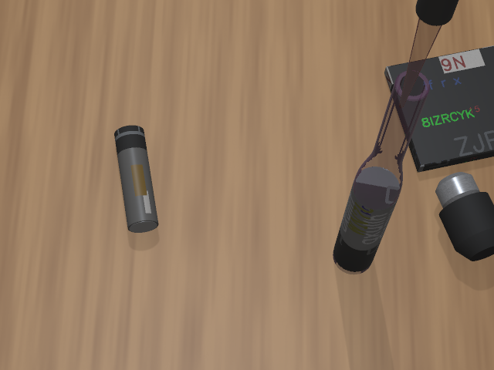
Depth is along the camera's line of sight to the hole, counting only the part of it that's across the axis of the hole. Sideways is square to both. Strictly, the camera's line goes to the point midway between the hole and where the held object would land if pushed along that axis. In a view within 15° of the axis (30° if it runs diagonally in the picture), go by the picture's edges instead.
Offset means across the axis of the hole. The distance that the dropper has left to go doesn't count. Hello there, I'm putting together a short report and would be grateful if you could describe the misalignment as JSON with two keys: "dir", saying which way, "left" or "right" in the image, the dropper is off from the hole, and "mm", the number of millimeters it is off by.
{"dir": "left", "mm": 1.2}

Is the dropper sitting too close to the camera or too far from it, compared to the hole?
Too close

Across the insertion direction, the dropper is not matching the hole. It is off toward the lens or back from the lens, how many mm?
Toward the lens, 12.3 mm.

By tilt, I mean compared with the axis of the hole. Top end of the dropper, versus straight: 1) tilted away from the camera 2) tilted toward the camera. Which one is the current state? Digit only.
1

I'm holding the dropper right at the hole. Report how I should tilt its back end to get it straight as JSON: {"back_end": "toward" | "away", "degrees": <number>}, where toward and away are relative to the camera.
{"back_end": "toward", "degrees": 2}
